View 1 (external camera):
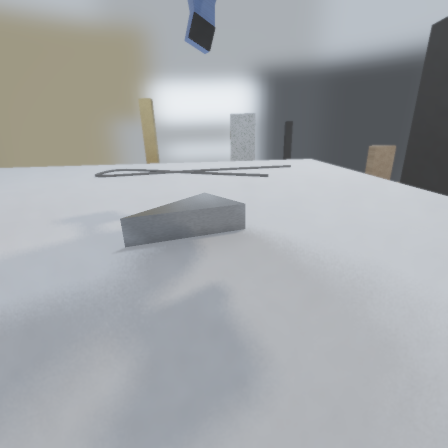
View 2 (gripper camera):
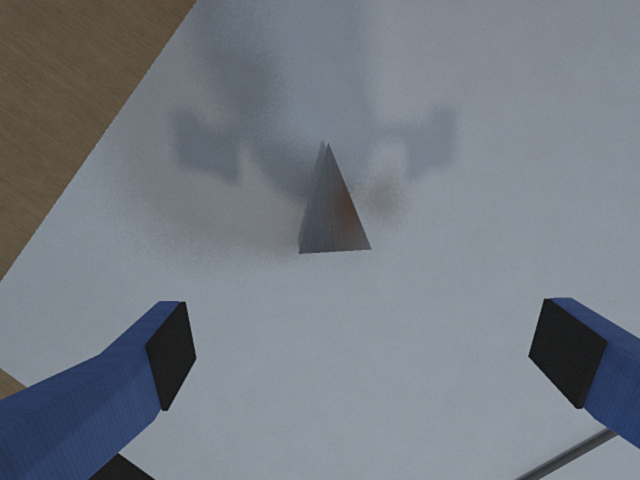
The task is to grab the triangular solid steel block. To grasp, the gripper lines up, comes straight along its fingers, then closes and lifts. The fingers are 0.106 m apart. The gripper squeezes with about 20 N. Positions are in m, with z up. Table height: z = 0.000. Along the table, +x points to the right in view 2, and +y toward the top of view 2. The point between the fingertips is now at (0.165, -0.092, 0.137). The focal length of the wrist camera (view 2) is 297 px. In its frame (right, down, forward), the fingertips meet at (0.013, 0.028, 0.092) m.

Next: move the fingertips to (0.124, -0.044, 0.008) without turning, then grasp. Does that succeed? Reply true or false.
false
